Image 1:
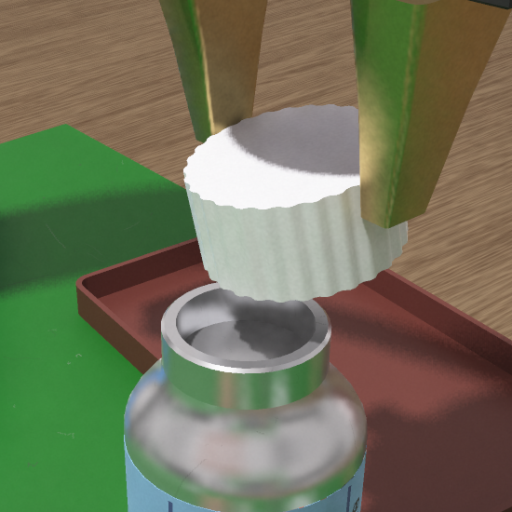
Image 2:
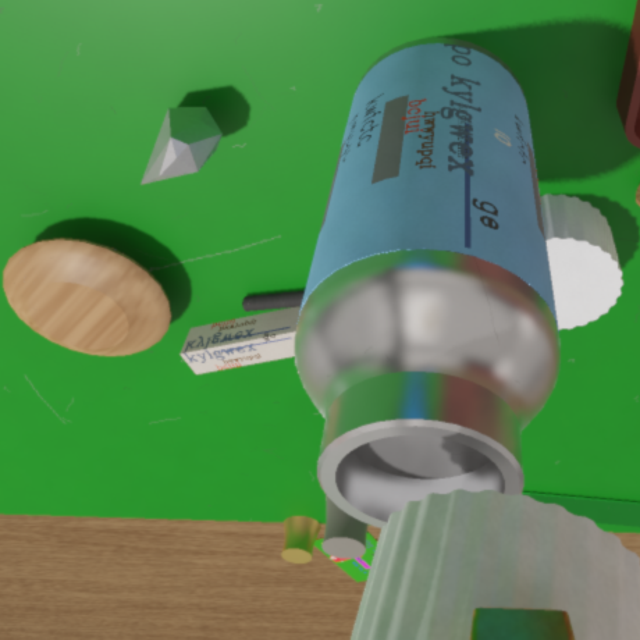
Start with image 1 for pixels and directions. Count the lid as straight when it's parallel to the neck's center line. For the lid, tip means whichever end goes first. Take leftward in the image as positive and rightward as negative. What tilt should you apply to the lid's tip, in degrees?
10°
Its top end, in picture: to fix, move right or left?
right
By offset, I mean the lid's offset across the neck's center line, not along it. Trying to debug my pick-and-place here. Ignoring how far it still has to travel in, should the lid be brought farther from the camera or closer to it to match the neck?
Closer
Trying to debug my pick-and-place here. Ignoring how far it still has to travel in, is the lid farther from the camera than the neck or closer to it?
Farther
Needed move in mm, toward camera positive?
9.6 mm
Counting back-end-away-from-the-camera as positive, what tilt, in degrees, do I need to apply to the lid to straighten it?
4 degrees
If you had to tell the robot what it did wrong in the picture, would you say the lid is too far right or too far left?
I'd say it's too far right.
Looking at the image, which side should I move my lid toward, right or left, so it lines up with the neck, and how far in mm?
Left, 11.3 mm
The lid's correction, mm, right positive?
-11.3 mm
